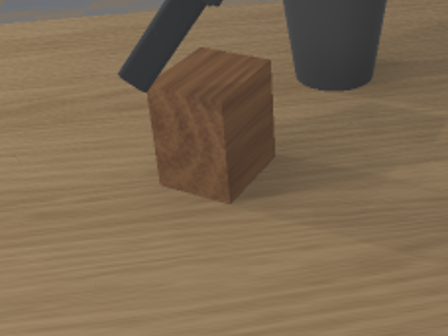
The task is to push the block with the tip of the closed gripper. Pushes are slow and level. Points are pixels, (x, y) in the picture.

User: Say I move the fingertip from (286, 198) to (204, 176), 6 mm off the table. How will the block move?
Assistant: It slides, and turns clockwise by about 30° (seen from above).
